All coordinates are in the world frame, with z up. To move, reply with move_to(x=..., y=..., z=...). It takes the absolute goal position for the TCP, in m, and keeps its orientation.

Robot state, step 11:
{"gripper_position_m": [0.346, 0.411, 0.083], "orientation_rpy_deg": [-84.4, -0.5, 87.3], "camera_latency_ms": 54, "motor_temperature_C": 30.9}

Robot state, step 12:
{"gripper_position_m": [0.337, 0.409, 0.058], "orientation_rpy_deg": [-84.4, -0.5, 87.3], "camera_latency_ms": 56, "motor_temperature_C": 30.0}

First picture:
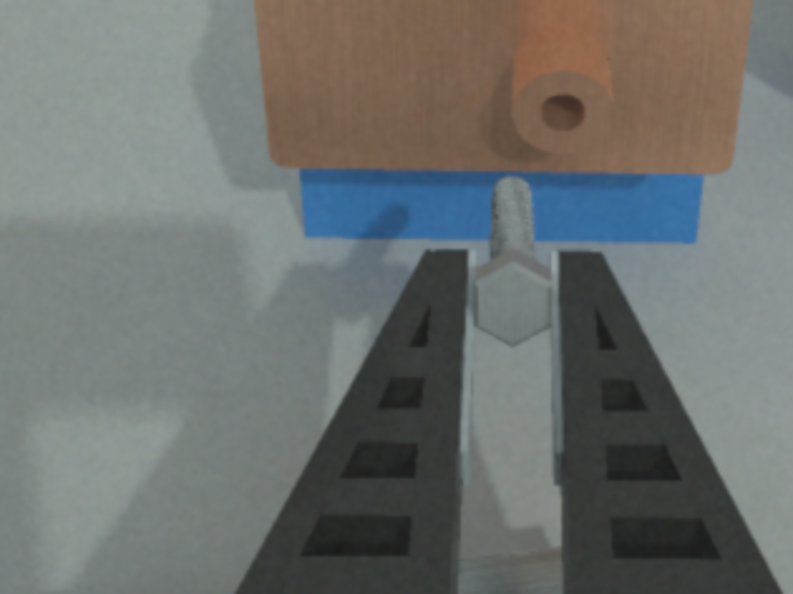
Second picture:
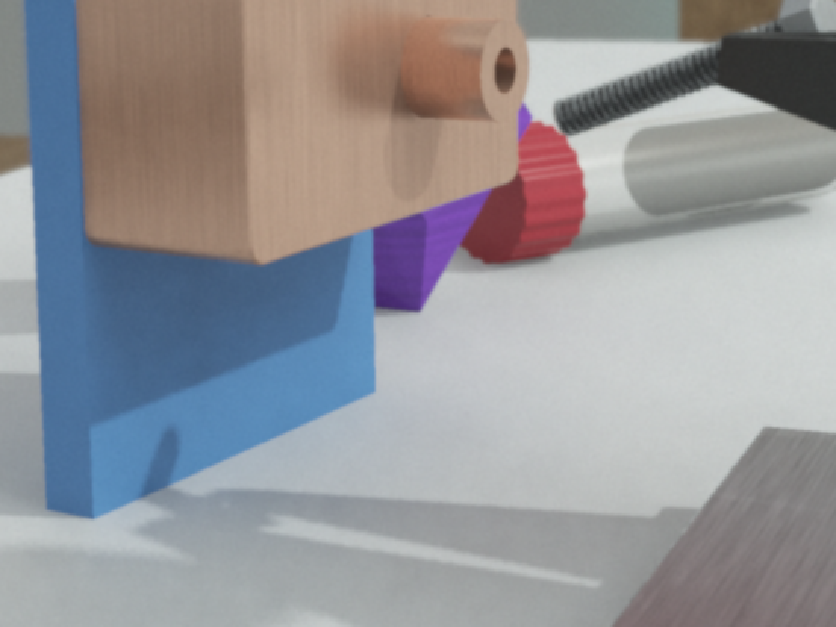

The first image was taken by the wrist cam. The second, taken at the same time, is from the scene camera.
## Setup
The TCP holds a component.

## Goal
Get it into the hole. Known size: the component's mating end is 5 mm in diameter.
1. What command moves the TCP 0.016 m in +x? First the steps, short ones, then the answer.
Now at [0.337, 0.409, 0.058]
Move by [0.016, 0.000, 0.000]
x: 0.337 + 0.016 = 0.353
y: 0.409 + 0.000 = 0.409
z: 0.058 + 0.000 = 0.058
Answer: move_to(x=0.353, y=0.409, z=0.058)
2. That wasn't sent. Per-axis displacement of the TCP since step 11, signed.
[-0.009, -0.002, -0.025]
